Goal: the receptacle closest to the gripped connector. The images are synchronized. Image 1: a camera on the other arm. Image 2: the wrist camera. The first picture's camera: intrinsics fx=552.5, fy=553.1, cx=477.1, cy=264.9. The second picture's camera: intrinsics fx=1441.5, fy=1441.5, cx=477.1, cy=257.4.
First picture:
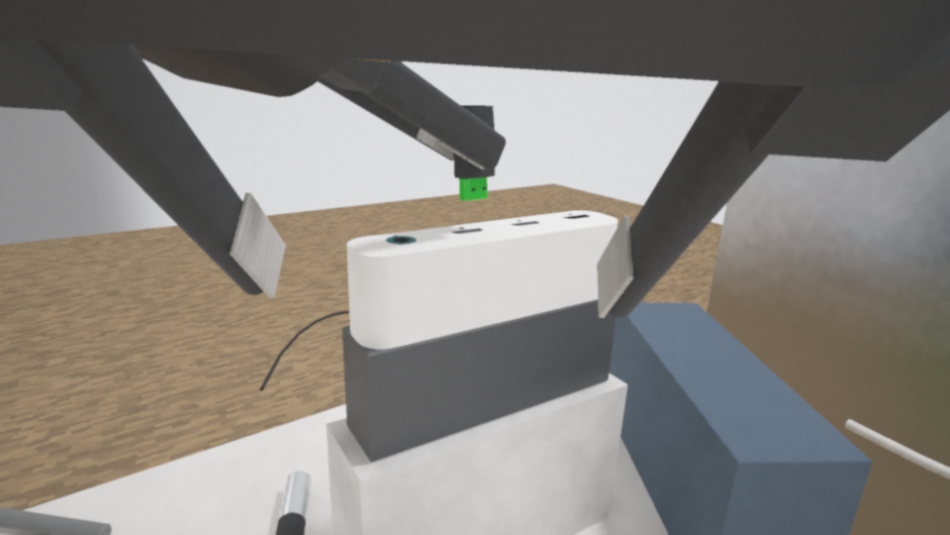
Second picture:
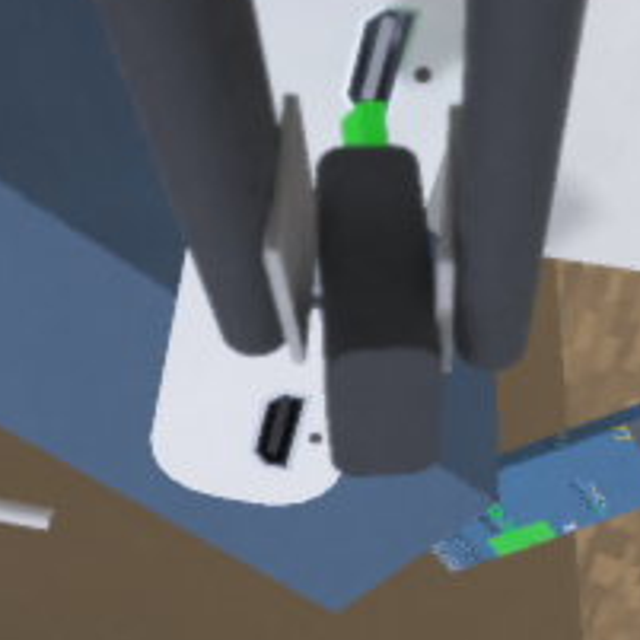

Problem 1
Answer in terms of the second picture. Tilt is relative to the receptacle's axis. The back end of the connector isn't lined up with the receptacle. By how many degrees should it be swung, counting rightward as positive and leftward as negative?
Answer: -6.4°
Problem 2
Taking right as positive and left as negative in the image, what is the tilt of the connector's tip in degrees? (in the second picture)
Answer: -6.4°
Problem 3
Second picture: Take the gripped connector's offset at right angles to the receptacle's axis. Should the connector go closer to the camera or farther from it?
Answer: Closer
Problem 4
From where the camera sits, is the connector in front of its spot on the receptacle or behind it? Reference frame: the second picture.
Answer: behind
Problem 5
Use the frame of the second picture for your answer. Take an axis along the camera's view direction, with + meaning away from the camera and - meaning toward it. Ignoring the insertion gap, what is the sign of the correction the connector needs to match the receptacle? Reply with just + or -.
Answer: -
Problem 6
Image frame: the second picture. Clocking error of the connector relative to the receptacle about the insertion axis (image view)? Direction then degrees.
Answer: CCW 12.7 deg
